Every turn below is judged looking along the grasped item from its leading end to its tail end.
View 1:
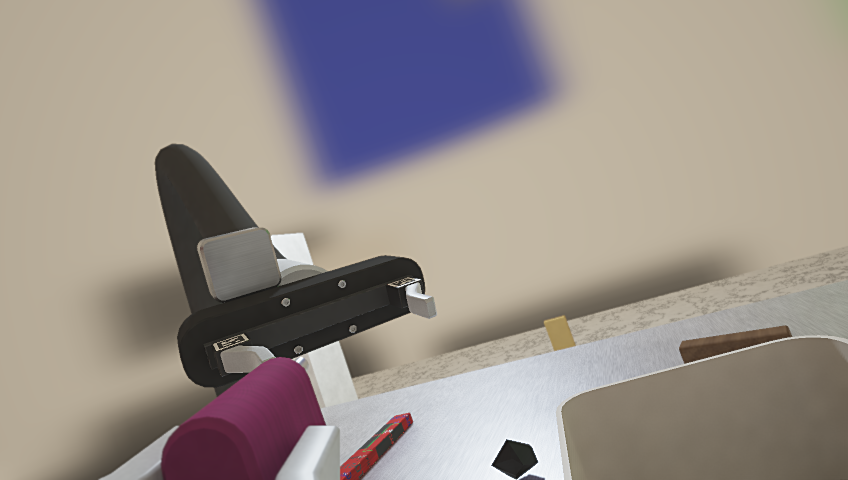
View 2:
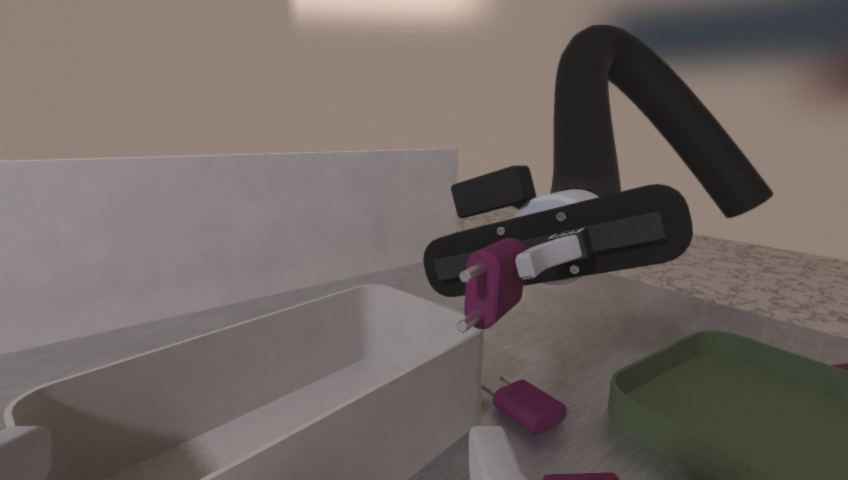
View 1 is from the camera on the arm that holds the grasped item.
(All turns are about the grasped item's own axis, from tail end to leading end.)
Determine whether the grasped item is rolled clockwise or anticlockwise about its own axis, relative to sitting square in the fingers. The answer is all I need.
clockwise
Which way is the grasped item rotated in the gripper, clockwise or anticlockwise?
clockwise
